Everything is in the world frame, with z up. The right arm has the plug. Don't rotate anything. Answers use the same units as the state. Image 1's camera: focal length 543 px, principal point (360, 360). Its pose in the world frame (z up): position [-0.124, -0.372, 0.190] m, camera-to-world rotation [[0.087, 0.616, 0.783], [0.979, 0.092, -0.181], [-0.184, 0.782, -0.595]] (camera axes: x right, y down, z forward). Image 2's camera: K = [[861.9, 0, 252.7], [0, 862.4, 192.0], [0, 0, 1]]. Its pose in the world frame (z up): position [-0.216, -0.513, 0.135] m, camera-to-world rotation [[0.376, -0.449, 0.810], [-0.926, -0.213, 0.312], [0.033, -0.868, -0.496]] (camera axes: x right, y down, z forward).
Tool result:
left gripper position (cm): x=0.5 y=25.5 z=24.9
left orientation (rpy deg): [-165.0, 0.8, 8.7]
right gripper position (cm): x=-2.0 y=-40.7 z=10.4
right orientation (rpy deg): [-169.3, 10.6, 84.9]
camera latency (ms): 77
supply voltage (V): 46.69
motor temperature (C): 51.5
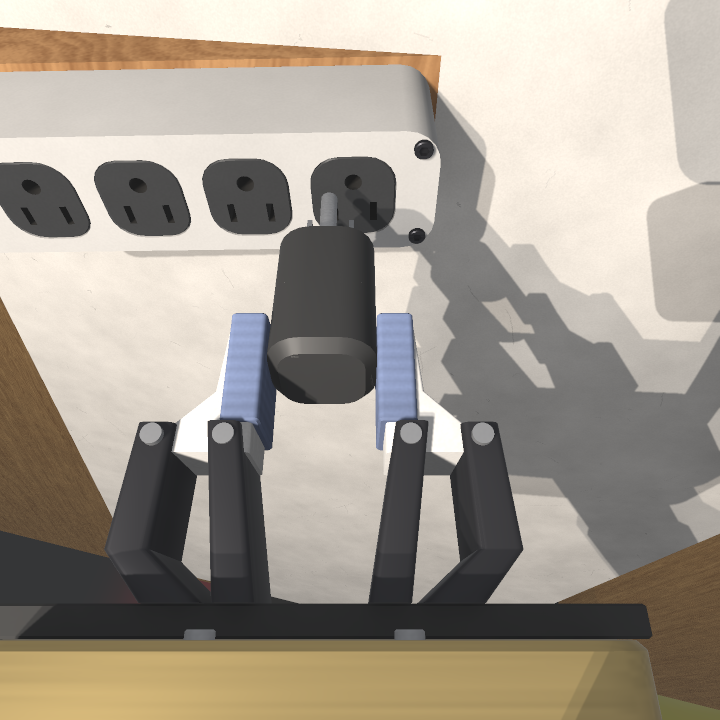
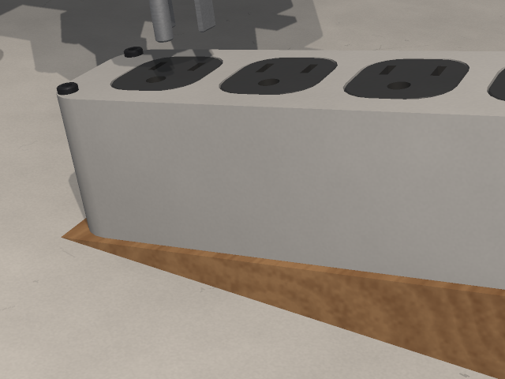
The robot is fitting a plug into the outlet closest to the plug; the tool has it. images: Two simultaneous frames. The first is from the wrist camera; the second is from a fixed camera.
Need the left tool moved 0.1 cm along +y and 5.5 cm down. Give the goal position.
x=0.5 y=25.6 z=19.4
